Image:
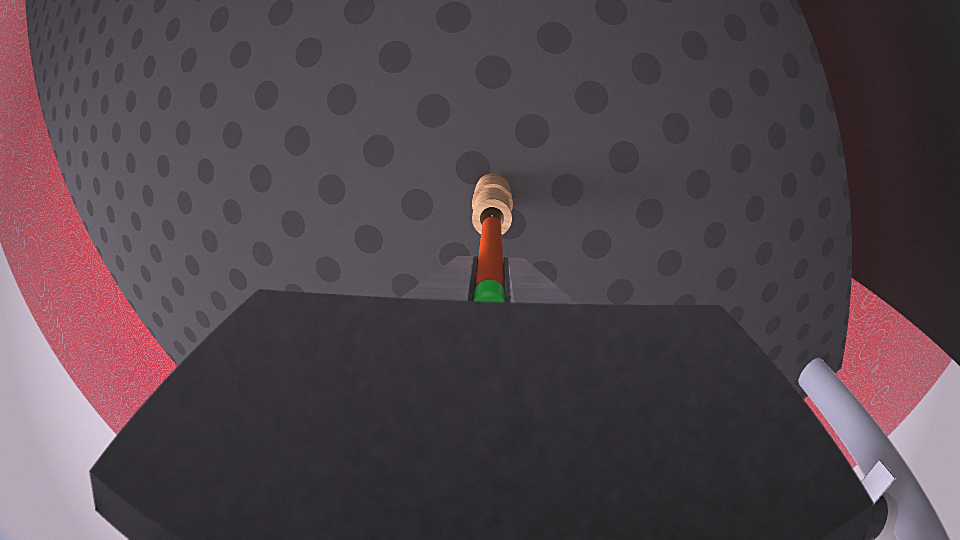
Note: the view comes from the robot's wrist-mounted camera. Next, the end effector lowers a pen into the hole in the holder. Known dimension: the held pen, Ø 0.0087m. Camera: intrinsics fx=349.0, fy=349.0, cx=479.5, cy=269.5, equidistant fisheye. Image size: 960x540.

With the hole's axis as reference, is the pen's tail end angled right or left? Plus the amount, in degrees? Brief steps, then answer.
Leading end at (492, 216)
50 mm back along its center line: (490, 254)
If it were straight, that would be at (490, 254)
The difference has a component of 0.0 px left
At about 2.75 px/mm, that's 0.0 / 2.75 = 0.0 mm
Its tail end leans asin(0.0 / 50) = 0° that way
Answer: 0 deg
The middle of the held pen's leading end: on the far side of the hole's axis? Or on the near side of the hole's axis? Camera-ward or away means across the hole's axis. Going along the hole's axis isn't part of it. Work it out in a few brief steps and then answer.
Leading end at (492, 216), hole at (491, 218)
Gap along the axis ≈ 1.6 mm
Pushed straight in, it lands at (492, 215)
Its miss has a component of 3.1 px to the near side
Scale that way ≈ 1.9 px/mm
Offset = 3.1 / 1.9 = 1.6 mm
Answer: near side
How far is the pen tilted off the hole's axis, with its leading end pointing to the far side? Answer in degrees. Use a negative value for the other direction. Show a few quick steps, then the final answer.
If it were straight, the pen would be seen about 16° from end-on
It's seen about 16° from end-on
Its tail end leans 16 - 16 = 0°
Answer: 0
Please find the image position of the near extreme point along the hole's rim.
(492, 206)
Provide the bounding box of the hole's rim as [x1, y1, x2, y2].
[479, 207, 504, 230]
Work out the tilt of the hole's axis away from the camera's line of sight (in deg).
16
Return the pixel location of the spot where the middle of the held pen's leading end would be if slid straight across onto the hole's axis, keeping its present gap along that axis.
(491, 219)
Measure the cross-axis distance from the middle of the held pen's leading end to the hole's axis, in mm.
1.6
